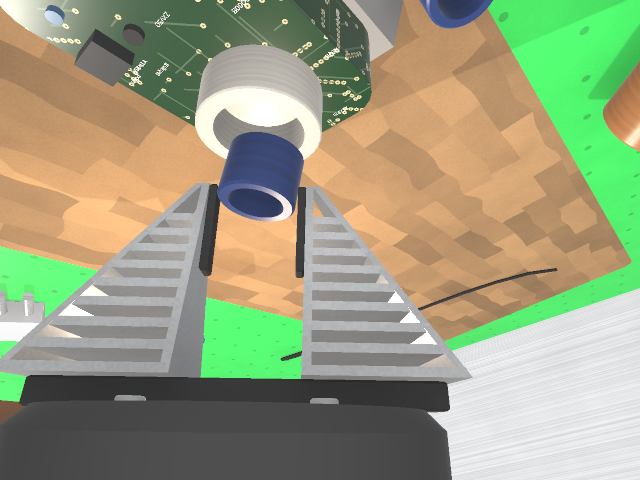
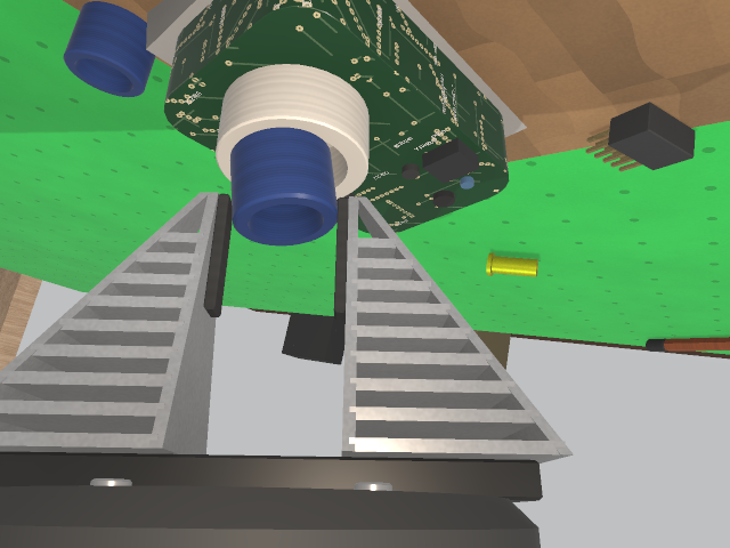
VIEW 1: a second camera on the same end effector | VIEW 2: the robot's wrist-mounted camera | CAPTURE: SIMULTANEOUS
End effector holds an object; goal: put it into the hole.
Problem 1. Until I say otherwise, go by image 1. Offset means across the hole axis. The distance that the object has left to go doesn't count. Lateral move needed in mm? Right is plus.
-2.6 mm
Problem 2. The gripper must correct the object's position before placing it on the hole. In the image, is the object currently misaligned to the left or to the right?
To the right
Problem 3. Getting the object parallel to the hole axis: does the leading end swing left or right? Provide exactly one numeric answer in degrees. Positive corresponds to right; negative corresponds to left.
-8
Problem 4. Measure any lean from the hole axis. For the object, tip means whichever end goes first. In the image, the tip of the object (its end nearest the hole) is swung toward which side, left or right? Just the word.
right
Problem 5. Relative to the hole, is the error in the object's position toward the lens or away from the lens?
Away from the lens
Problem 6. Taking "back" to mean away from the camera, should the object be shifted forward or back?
forward
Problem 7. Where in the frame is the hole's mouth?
[259, 134]
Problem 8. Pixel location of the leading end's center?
[267, 156]
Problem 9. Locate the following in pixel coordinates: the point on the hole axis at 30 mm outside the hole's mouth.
[250, 235]
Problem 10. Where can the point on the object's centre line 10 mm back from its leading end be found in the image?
[259, 187]
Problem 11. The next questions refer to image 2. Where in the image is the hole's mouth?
[293, 167]
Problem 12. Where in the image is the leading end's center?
[281, 159]
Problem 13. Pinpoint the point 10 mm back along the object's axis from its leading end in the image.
[284, 200]
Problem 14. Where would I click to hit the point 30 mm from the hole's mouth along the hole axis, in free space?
[283, 293]
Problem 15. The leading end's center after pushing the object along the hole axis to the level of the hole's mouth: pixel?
[282, 149]
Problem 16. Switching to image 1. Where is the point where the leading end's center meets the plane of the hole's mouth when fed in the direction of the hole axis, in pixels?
[267, 149]
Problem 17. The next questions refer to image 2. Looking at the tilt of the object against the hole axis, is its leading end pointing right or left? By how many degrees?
8 degrees left
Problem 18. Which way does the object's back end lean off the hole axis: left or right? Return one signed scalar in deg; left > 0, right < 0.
-8
